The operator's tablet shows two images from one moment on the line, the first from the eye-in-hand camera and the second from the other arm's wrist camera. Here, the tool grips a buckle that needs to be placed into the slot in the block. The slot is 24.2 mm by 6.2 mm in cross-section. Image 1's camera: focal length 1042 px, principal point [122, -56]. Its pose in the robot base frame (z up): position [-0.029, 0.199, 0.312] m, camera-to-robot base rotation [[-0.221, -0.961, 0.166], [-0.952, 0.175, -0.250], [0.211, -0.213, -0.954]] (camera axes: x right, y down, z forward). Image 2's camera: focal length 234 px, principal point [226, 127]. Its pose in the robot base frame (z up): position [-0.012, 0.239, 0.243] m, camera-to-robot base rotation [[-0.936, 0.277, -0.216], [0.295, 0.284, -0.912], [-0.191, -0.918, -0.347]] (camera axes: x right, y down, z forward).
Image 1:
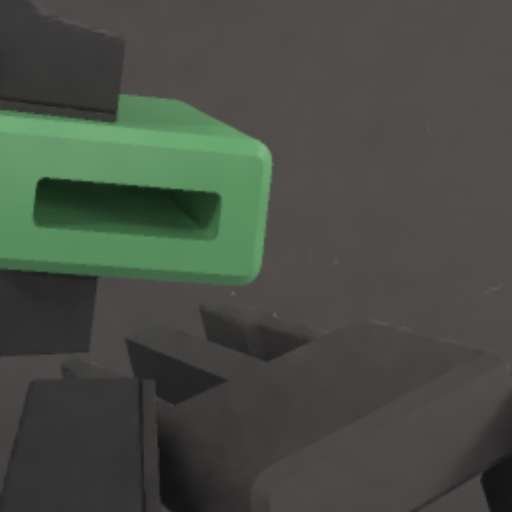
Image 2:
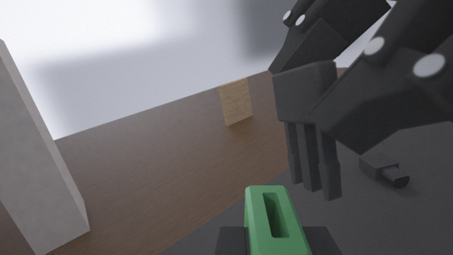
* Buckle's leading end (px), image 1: [145, 354]
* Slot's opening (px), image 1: [128, 209]
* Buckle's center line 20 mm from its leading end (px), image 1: [236, 392]
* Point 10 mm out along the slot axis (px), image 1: [143, 228]
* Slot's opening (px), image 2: [274, 212]
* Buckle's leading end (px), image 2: [314, 189]
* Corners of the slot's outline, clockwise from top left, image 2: [262, 192], [276, 192], [290, 237], [271, 237]
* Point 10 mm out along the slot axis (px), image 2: [276, 190]
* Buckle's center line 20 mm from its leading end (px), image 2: [307, 137]
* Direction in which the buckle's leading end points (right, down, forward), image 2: [0.16, 0.98, 0.11]
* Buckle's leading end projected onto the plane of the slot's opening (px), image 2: [311, 208]
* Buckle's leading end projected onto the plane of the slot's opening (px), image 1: [132, 328]
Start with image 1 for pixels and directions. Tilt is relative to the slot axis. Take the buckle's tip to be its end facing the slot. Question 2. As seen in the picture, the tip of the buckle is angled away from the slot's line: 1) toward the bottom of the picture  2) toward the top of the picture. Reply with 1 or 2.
1
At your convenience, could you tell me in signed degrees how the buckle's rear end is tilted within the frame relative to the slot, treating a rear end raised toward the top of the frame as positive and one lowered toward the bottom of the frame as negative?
+7°
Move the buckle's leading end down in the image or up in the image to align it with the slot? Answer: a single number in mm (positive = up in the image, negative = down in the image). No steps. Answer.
15
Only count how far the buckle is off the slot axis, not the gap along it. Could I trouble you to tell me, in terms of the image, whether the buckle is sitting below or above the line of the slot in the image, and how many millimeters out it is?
Below, 15 mm
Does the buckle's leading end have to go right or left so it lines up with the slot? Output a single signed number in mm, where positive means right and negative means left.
0
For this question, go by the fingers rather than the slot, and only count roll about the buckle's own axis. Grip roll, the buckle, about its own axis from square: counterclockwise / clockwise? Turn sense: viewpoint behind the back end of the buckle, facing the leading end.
Counterclockwise
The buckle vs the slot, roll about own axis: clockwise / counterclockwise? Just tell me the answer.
Counterclockwise
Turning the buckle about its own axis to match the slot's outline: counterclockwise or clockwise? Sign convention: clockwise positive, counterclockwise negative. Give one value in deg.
20
